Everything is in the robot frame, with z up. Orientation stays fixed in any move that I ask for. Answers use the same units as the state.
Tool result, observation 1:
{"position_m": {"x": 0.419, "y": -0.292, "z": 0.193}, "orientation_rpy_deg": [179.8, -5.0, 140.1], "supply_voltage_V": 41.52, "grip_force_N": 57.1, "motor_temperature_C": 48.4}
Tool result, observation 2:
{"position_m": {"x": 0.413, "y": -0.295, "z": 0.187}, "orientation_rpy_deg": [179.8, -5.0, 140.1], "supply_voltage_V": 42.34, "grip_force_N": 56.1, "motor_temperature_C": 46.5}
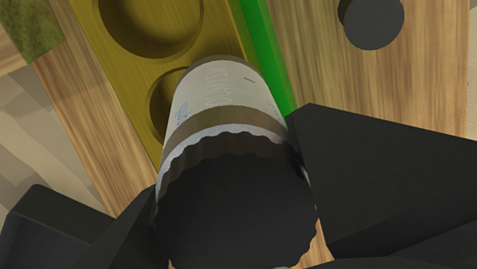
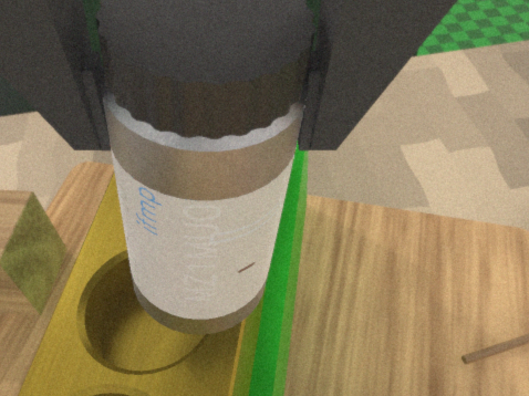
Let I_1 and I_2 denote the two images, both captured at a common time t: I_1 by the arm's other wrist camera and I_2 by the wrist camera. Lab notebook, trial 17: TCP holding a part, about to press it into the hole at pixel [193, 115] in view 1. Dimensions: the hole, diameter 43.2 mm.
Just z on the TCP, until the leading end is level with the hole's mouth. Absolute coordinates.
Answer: {"x": 0.413, "y": -0.295, "z": 0.176}
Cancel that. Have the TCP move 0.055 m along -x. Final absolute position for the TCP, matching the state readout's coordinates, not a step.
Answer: {"x": 0.358, "y": -0.295, "z": 0.187}
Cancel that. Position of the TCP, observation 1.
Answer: {"x": 0.419, "y": -0.292, "z": 0.193}
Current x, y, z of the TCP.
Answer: {"x": 0.413, "y": -0.295, "z": 0.187}
